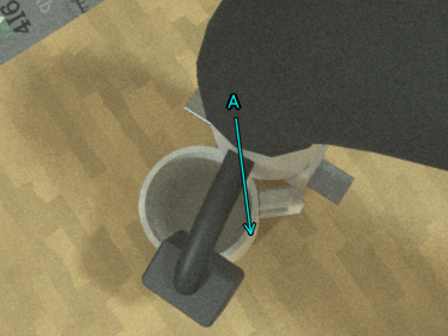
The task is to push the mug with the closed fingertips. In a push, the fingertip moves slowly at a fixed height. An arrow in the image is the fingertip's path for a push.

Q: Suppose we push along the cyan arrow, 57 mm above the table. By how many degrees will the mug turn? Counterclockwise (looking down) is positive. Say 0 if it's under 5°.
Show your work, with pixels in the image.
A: The push goes from [235, 118] to [250, 233].
In the image, it goes mostly down.
The center of mass is at [215, 212]. Projected to the push's height, it's at [213, 208].
The push's line passes right of the center of mass.
Pushing down, right of the center of mass, turns it clockwise.
Answer: -41
